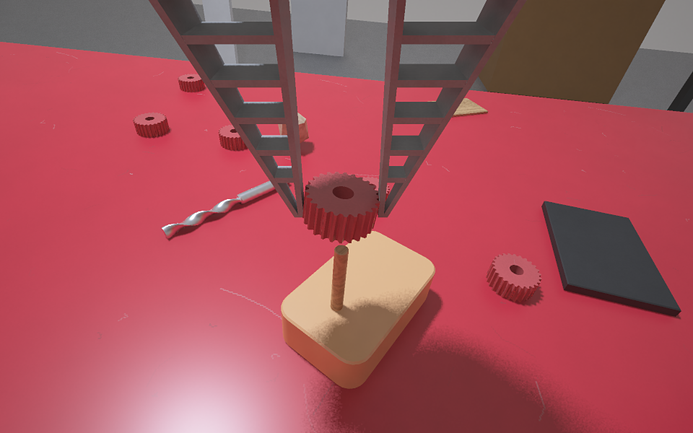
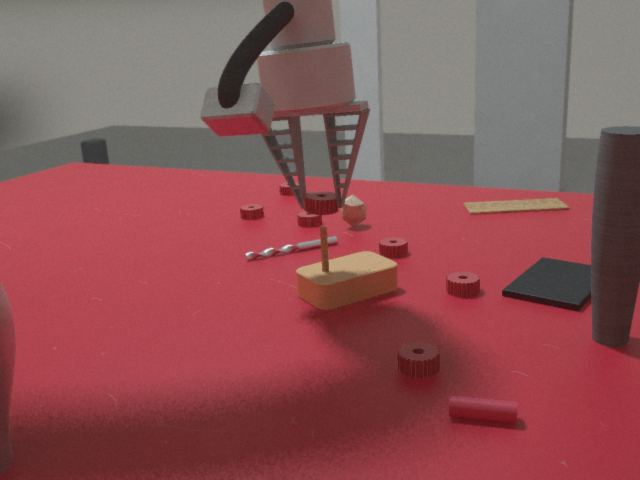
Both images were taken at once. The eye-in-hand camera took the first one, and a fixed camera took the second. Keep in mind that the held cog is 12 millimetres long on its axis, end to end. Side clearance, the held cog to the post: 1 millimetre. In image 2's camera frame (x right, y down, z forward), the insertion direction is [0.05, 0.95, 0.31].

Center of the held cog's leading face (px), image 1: (338, 218)
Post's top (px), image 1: (341, 249)
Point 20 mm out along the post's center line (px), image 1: (345, 209)
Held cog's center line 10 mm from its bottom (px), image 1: (342, 197)
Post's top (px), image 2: (323, 227)
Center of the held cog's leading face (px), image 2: (321, 210)
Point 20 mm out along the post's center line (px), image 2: (322, 203)
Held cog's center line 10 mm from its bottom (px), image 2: (321, 198)
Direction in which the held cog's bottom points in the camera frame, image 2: [-0.02, 0.94, 0.34]
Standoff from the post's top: 13 mm
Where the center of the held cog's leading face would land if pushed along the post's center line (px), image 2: (322, 226)
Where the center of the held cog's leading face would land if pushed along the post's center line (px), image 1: (336, 244)
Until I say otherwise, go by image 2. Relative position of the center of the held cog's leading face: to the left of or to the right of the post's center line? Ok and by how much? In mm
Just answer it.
Left, 1 mm
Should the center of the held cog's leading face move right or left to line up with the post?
Right
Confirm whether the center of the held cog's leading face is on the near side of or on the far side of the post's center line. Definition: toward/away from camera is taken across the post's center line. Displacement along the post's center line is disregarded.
Far side
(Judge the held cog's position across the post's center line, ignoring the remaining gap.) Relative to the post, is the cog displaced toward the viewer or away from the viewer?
Away from the viewer
